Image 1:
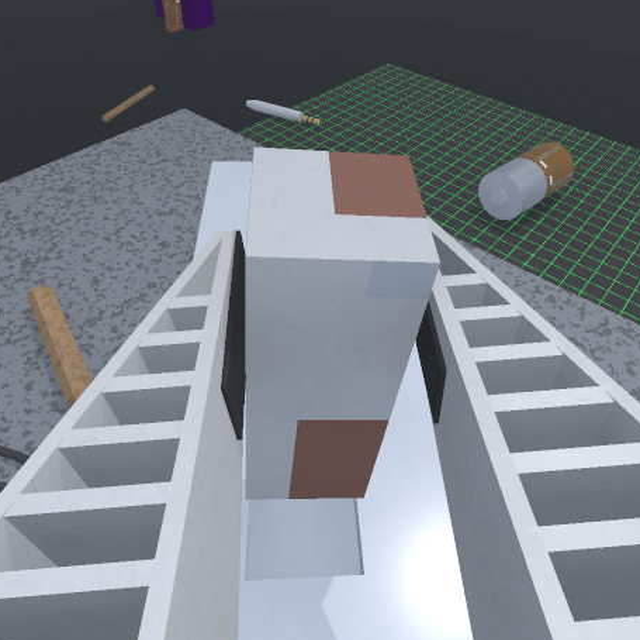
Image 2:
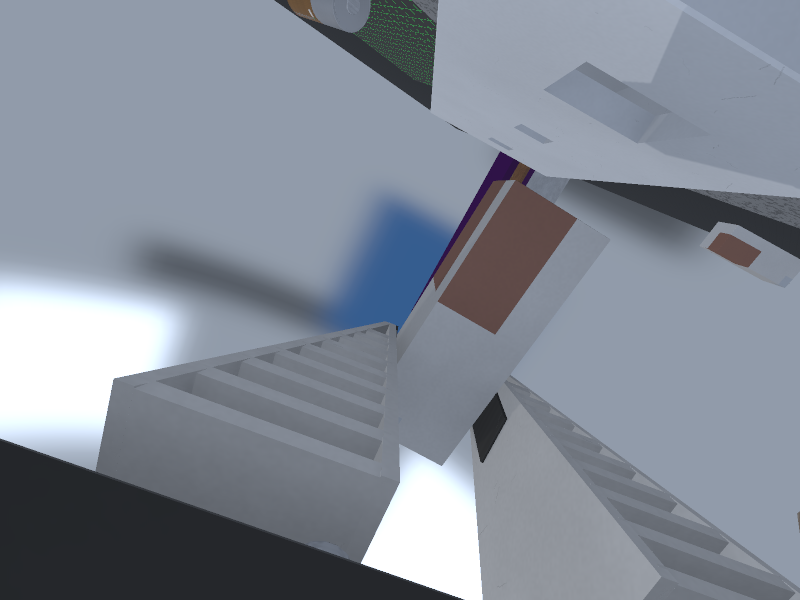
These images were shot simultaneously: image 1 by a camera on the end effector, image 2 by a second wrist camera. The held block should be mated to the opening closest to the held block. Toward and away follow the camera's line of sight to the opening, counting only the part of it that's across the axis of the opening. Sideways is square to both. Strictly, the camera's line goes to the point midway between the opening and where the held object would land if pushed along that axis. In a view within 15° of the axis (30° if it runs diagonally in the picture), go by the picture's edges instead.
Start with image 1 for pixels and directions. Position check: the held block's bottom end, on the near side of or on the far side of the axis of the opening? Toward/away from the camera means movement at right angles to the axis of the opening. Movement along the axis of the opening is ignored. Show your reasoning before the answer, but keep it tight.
Image 1: leading end at (303, 443), opening at (303, 517)
Image 2: leading end at (545, 206), opening at (616, 109)
Let g be the gap along the axis, d the offset away from image 1's camera, and s the offset to the right in image 1
s ≈ -0.3 mm
In image 1 it looks 13.6 mm out along the axis: 0.41 g + 0.91 d = 13.6
In image 2 it looks 21.8 mm out along the axis: 0.96 g + 0.26 d - 0.1 s = 21.8
Solving: g = 21.2 mm, d = 5.4 mm
Answer: Far side
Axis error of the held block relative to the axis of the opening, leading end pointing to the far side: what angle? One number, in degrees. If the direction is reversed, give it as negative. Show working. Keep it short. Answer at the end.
Leading end at (303, 443)
50 mm back along its center line: (328, 269)
If it were straight, that would be at (307, 258)
The difference has a component of 9.9 px to the near side
At about 4.54 px/mm, that's 9.9 / 4.54 = 2.2 mm
Its back end leans asin(2.2 / 50) = 3° that way, so its leading end points to the far side
Answer: 3
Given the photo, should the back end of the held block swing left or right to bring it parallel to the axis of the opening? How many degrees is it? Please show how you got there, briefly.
Leading end at (303, 443)
50 mm back along its center line: (328, 269)
If it were straight, that would be at (307, 258)
The difference has a component of 20.2 px right
At about 6.84 px/mm, that's 20.2 / 6.84 = 3.0 mm
Its back end leans asin(3.0 / 50) = 3° that way, so its leading end points left
Answer: Left, 3°
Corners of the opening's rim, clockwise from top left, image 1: (250, 466), (353, 463), (364, 574), (244, 580)
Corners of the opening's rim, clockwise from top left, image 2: (543, 89), (586, 61), (712, 135), (637, 143)
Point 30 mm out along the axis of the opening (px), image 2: (529, 246)
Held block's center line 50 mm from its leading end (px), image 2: (428, 380)
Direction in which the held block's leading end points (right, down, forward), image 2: [0.50, -0.82, -0.26]
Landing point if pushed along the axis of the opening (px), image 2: (604, 112)
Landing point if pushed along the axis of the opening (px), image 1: (302, 493)
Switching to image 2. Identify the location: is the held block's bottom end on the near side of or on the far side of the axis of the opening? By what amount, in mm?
Far side, 5.1 mm
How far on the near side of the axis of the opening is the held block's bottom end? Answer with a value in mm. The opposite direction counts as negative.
-5.1
